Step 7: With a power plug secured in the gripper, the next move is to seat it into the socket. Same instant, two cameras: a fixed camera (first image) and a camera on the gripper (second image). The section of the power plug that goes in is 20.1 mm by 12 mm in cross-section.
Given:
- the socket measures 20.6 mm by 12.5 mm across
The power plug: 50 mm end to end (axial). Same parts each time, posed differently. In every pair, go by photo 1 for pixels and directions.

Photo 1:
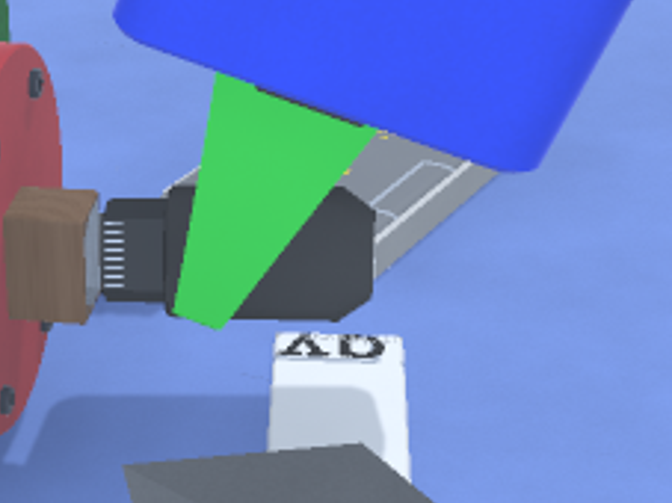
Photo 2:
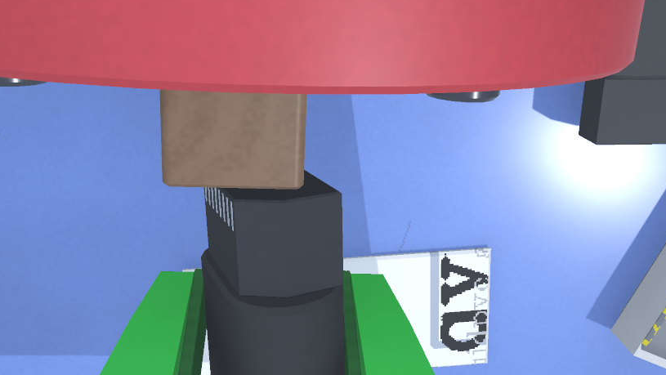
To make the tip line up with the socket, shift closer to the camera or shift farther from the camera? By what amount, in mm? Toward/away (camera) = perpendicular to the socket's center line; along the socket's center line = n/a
closer, 3 mm
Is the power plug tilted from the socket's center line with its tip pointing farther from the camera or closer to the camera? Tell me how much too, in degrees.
closer, 3°
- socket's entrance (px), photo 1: (92, 257)
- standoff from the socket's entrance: 2 mm

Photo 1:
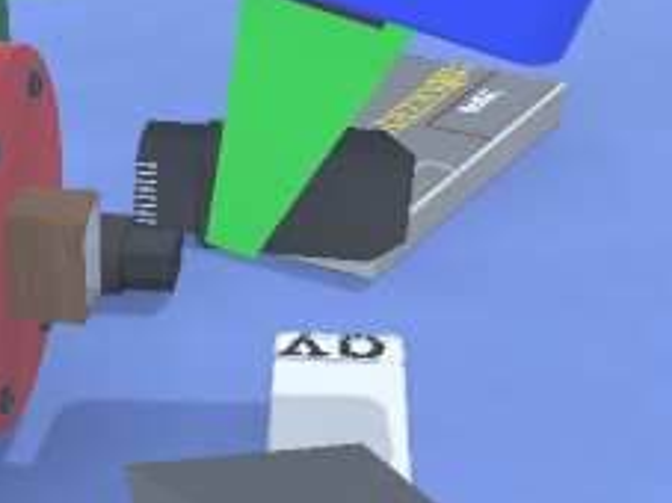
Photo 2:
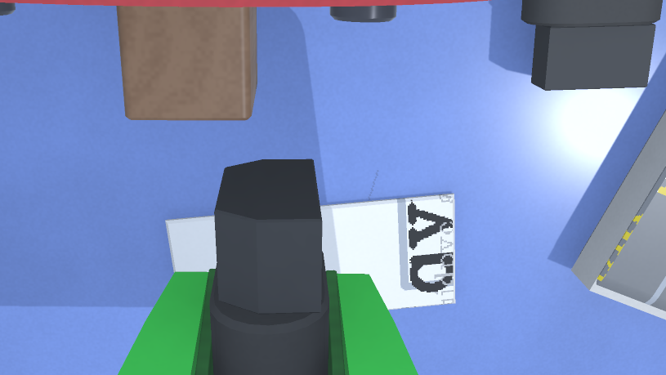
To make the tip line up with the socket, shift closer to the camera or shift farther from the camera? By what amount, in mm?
closer, 3 mm
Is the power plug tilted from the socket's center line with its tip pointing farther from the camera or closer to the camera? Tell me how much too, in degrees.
closer, 1°
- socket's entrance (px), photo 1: (92, 257)
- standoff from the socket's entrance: 8 mm
